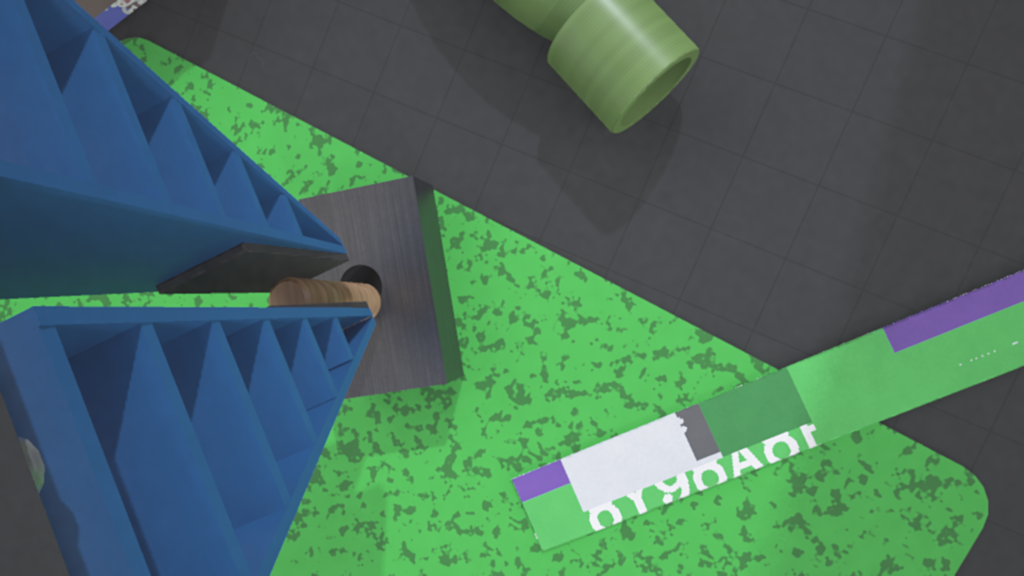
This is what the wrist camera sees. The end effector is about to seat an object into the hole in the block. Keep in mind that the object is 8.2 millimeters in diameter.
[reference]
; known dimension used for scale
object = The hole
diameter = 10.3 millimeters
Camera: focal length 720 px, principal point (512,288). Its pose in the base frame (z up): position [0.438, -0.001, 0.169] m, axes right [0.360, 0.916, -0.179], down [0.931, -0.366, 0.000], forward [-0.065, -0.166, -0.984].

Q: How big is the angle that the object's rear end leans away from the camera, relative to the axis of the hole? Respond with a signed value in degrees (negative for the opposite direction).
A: 2
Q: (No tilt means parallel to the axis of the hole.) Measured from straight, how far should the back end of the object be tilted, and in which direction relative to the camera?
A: 2°, toward the camera
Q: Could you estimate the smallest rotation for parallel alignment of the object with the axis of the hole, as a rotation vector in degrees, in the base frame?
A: [-1, 3, 0]
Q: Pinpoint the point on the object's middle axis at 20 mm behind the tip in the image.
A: (321,301)
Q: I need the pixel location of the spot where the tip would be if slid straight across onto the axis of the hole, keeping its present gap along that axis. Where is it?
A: (353,287)
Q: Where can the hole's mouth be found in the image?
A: (360,287)
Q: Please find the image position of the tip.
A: (364,302)
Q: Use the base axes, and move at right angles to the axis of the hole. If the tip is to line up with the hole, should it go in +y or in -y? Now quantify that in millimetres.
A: 1.2 mm -y
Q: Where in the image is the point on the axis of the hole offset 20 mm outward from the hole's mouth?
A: (321,287)
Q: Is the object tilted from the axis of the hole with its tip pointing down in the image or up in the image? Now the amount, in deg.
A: 2° down
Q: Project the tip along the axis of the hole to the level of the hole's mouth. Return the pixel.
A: (371,302)
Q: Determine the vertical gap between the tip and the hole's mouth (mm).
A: 4.0
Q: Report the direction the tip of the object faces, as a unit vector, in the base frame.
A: [0.04, 0.02, -1.00]
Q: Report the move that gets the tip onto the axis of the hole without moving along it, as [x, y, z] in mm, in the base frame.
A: [-4.1, -1.2, 0.0]
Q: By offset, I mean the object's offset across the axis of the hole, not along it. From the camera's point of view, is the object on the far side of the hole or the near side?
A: The near side
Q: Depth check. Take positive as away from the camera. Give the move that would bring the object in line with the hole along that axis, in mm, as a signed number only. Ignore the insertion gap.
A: +2.5
